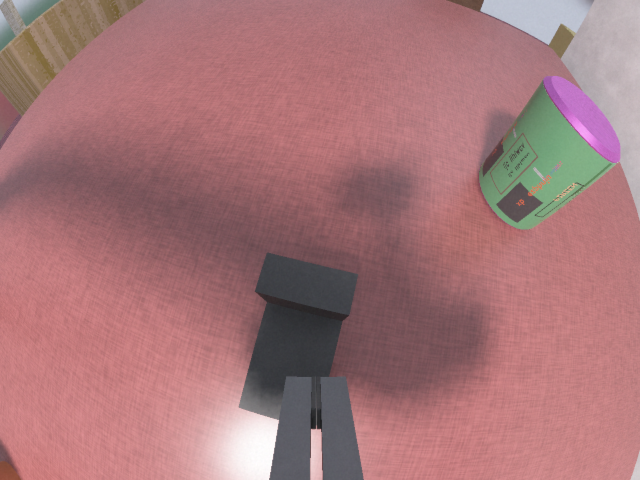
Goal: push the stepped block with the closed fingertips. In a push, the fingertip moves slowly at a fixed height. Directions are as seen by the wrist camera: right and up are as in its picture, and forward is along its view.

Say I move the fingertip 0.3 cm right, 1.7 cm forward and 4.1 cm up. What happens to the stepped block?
It slides, and turns counterclockwise by about 15° (seen from above).

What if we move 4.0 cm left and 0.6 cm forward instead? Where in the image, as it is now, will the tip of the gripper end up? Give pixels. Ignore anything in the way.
(235, 375)

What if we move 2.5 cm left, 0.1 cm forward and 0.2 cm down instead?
(263, 387)

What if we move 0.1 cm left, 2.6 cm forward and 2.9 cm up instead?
(314, 313)
